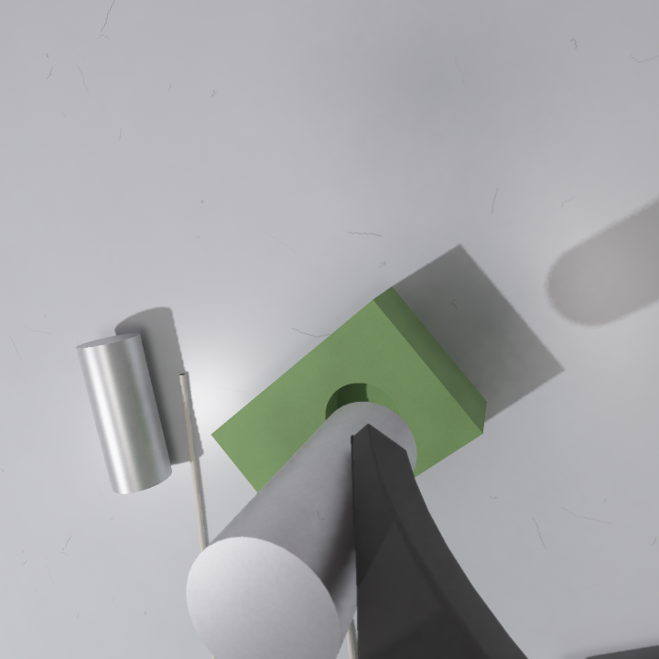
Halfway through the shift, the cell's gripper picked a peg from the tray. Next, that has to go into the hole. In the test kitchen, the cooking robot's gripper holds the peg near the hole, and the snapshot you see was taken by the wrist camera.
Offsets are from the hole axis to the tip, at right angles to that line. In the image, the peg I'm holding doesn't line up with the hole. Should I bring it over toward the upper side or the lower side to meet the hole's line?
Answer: lower
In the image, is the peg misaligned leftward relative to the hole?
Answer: No
